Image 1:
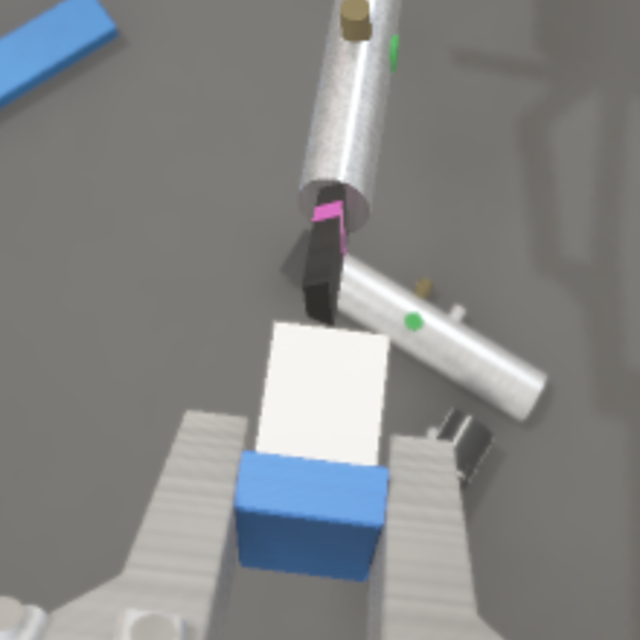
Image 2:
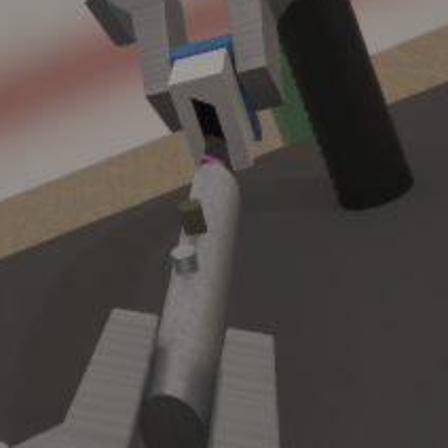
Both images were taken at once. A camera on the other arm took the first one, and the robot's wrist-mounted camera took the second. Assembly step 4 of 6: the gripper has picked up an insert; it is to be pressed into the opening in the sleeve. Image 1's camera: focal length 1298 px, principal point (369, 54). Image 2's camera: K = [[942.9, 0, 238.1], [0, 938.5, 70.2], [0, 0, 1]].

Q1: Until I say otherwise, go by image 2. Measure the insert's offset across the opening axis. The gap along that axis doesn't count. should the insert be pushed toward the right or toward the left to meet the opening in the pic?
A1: toward the left

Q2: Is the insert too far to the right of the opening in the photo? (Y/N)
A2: Y

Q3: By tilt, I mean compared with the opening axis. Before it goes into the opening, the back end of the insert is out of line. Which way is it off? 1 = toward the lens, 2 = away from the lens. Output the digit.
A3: 2

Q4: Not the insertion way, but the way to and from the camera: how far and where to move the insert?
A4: 3.2 mm closer to the camera

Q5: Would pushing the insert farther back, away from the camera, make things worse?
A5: Yes

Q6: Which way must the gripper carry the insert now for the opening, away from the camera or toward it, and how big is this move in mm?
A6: Toward the camera, 3.2 mm.

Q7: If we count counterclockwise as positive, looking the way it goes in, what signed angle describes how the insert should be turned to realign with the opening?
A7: 4.9°

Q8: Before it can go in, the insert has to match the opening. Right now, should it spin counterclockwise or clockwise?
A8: counterclockwise
